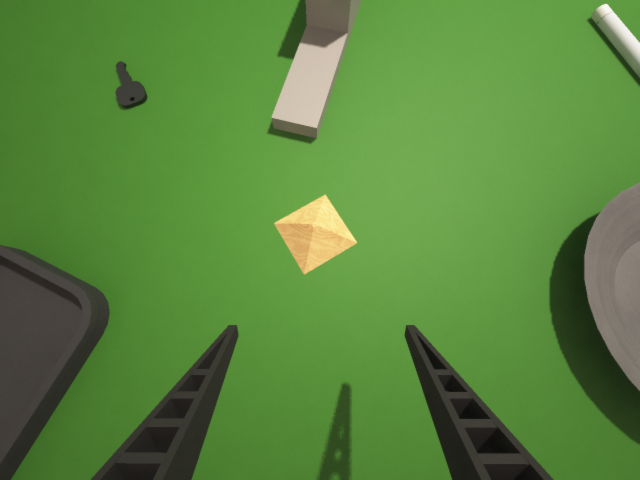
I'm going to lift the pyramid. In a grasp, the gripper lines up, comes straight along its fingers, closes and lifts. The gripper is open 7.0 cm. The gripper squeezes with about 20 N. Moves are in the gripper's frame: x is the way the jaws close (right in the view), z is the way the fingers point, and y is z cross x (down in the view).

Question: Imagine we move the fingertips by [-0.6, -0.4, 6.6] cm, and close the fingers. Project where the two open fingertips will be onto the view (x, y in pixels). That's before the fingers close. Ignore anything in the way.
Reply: [256, 251] and [366, 251]

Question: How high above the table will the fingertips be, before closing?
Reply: 0.9 cm

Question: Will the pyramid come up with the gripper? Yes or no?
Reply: No
